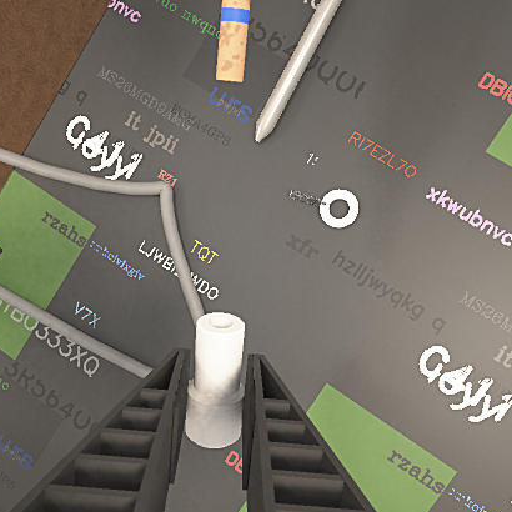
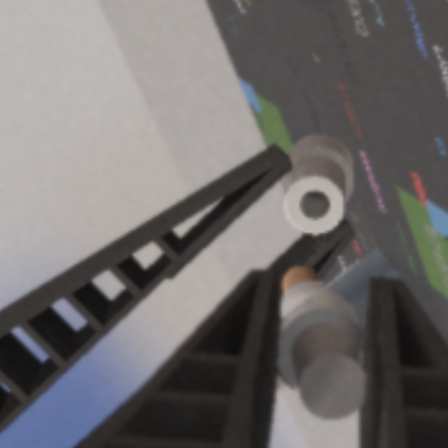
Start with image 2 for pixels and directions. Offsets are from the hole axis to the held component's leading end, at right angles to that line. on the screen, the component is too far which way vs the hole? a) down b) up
b
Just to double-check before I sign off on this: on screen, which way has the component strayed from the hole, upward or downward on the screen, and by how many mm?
Upward, 2.1 mm
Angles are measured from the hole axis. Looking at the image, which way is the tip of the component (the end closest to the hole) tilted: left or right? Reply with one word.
left
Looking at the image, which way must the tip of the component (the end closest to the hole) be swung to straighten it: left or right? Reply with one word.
right
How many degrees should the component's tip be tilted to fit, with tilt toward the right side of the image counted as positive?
6°
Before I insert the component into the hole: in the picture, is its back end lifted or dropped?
Lifted
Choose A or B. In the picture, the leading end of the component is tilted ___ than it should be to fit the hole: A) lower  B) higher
A
